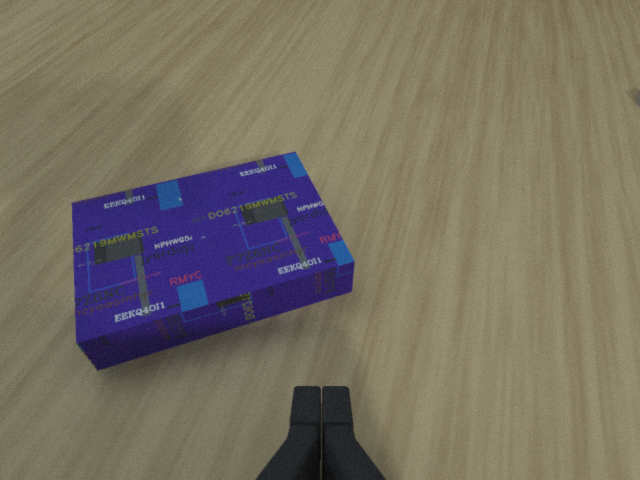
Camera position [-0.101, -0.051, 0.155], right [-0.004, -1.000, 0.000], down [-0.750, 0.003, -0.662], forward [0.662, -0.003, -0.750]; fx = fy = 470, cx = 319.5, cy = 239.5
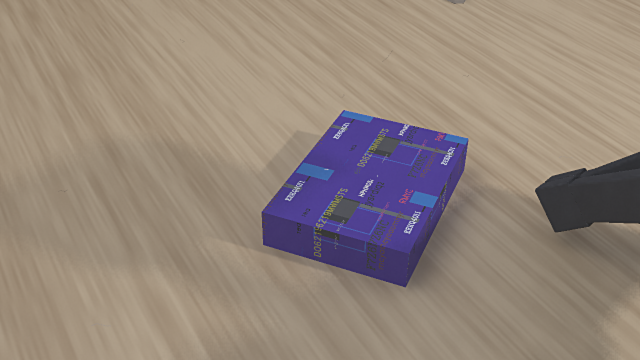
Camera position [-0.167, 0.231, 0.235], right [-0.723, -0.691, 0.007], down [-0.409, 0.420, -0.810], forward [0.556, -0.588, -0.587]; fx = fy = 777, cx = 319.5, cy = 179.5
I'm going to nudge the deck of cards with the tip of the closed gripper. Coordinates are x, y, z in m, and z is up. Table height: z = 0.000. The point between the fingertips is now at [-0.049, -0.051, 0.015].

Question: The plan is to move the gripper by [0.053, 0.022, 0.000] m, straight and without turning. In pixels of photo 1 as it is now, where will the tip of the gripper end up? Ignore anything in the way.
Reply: [260, 277]

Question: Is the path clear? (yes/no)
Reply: no

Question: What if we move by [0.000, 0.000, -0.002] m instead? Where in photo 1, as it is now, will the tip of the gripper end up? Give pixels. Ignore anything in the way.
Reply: [321, 424]
